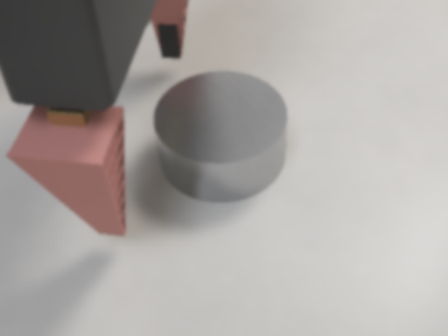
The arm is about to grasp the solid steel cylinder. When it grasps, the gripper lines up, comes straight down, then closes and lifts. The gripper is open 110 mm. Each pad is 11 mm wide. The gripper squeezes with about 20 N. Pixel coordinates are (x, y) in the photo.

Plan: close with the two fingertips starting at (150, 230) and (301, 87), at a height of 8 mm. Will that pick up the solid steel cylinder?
Yes
